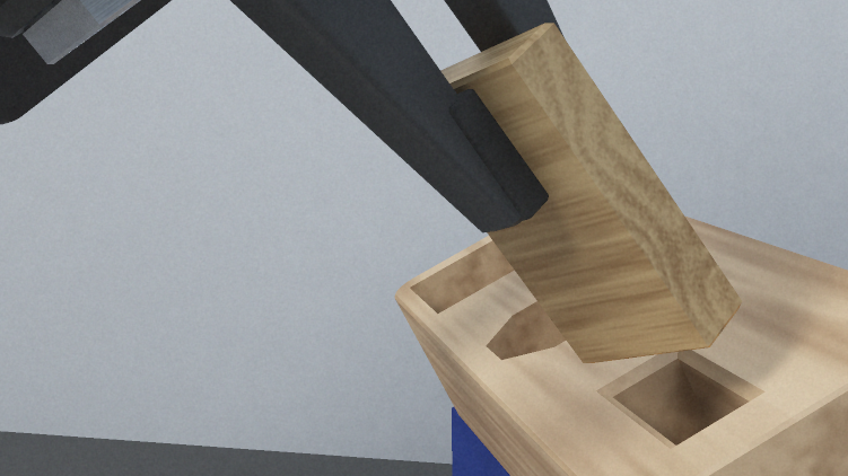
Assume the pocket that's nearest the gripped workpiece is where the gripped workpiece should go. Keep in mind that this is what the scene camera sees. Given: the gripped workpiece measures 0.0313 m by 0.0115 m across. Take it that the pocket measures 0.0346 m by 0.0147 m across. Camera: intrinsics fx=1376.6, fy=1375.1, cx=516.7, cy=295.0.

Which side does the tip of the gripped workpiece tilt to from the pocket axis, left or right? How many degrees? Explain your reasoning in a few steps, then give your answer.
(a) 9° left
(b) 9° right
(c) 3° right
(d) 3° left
Tip at [662, 337]
50 mm back along its center line: [496, 102]
If it were straight, that would be at [534, 76]
The difference has a component of 46.0 px left
At about 6.22 px/mm, that's 46.0 / 6.22 = 7.4 mm
Its back end leans asin(7.4 / 50) = 9° that way, so its tip points right
Answer: b

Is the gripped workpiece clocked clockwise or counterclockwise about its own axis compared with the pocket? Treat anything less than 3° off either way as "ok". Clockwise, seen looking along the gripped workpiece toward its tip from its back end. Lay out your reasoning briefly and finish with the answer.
Across its tip, its midline runs from [647, 355] to [676, 319]
Matched to the pocket, that would run from [640, 354] to [684, 319]
So it's rolled about 28° counterclockwise
Answer: Counterclockwise

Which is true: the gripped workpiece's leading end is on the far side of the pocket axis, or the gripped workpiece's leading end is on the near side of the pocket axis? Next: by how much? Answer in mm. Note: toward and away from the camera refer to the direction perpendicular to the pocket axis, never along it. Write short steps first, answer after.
Tip at [662, 337], pocket at [674, 391]
Gap along the axis ≈ 12.3 mm
Pushed straight in, it lands at [691, 396]
Its miss has a component of 11.6 px to the near side
Scale that way ≈ 2.26 px/mm
Offset = 11.6 / 2.26 = 5.1 mm
Answer: 5.1 mm to the near side

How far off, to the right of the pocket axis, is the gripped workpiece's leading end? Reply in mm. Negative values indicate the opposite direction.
+2.2

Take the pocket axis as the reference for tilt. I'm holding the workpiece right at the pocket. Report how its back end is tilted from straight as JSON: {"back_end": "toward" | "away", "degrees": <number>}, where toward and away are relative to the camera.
{"back_end": "toward", "degrees": 2}

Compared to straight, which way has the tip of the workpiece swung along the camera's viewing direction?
Away from the camera

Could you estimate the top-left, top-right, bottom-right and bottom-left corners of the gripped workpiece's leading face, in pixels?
[620, 328], [738, 309], [709, 347], [591, 363]

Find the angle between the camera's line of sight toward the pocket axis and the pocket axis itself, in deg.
67

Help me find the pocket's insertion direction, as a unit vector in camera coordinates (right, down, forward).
[0.44, 0.85, 0.29]

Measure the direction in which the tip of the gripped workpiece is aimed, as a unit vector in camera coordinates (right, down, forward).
[0.57, 0.76, 0.31]
